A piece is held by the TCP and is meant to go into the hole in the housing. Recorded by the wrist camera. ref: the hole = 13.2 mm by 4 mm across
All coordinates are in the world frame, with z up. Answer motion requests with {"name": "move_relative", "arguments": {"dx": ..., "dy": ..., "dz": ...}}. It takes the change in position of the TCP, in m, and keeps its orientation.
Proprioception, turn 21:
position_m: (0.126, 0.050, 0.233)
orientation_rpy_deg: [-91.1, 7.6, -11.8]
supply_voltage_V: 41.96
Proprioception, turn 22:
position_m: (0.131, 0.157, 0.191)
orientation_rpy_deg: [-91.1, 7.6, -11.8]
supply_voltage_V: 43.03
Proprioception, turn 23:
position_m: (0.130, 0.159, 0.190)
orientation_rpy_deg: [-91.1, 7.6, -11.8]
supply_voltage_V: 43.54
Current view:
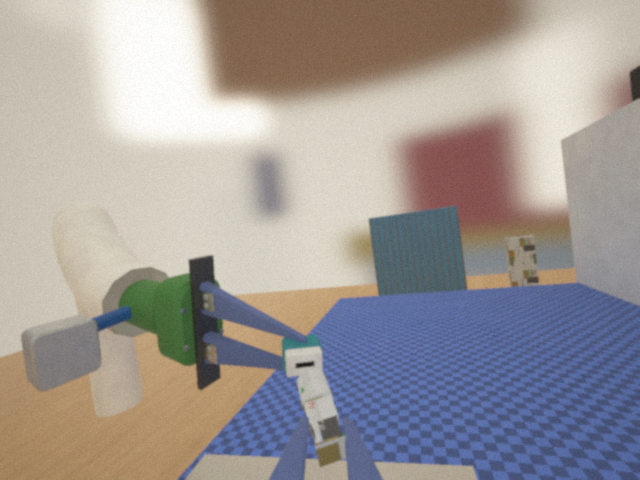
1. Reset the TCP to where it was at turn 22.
{"name": "move_relative", "arguments": {"dx": 0.001, "dy": -0.002, "dz": 0.001}}
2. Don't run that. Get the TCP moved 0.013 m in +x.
{"name": "move_relative", "arguments": {"dx": 0.013, "dy": 0.000, "dz": 0.000}}
